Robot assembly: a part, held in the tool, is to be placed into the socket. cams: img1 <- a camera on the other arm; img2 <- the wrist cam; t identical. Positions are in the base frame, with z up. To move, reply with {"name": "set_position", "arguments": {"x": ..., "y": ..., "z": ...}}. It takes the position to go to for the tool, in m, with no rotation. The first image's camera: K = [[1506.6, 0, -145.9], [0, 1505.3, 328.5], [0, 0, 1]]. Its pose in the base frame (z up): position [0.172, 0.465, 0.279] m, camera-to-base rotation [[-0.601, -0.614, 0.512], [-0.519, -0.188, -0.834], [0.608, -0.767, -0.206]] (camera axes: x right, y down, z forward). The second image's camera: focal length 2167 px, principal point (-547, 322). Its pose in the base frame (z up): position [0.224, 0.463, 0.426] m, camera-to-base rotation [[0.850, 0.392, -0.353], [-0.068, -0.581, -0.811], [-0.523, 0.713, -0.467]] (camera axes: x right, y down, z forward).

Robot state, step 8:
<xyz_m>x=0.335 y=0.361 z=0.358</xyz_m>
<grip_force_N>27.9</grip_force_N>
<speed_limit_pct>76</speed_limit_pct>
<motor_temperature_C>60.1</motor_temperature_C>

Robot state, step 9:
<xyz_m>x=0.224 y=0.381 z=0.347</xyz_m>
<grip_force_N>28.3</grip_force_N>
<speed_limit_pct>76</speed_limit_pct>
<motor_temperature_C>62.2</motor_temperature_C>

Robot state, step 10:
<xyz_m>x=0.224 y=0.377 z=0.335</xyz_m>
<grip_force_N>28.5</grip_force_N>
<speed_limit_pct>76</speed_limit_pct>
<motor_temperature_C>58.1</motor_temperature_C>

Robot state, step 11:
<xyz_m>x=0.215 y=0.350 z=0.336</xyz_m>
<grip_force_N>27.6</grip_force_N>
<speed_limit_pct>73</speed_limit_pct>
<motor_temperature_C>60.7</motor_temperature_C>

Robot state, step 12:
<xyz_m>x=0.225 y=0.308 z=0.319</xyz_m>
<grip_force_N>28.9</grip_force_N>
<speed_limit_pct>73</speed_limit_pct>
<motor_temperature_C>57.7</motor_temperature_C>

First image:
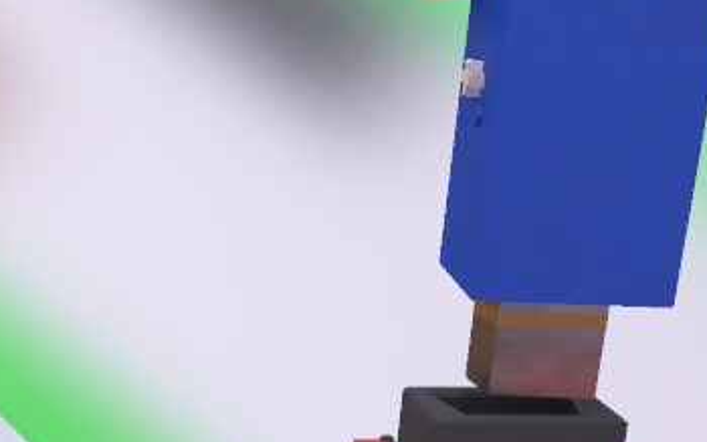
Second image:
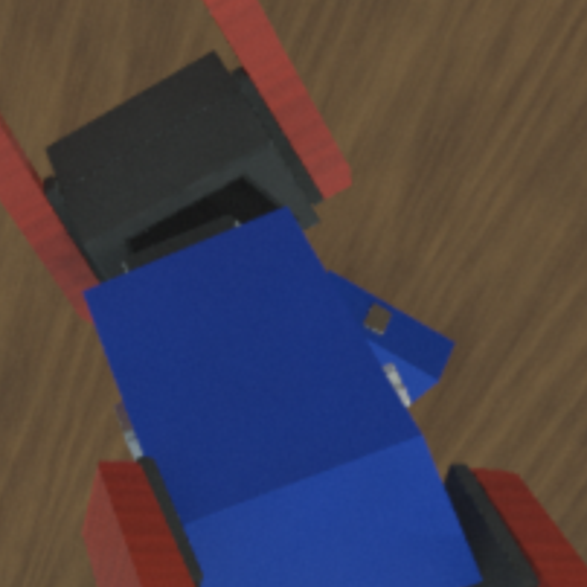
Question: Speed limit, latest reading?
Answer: 73%
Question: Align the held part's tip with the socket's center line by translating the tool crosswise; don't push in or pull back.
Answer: {"name": "set_position", "arguments": {"x": 0.226, "y": 0.309, "z": 0.318}}
